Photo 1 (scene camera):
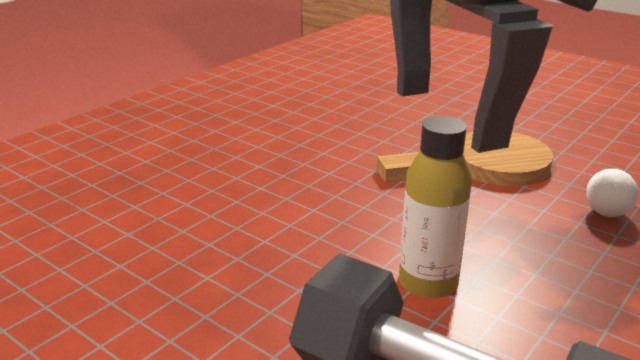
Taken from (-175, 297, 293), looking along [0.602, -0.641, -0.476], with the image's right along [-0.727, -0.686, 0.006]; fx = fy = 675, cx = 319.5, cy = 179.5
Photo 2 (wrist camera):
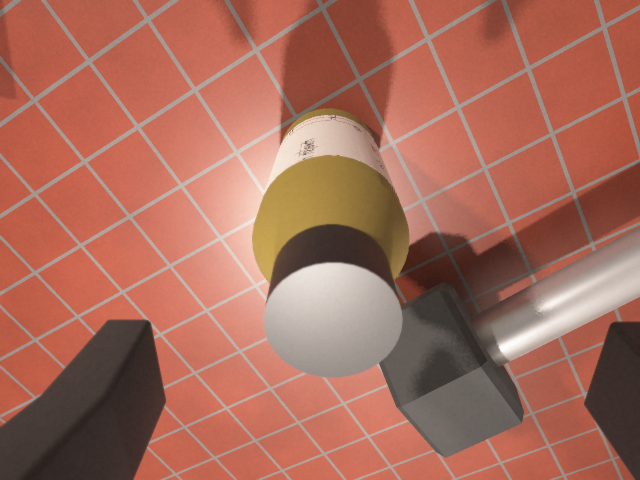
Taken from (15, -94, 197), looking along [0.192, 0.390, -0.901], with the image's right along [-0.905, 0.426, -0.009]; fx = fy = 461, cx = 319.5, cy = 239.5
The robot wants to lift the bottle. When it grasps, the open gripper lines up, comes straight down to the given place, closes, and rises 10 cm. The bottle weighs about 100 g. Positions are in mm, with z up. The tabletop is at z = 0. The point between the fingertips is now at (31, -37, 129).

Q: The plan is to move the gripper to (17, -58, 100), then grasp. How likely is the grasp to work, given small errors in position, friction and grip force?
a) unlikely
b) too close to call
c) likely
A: a

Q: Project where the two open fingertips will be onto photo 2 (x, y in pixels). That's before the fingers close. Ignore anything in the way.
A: (197, 188) and (569, 188)
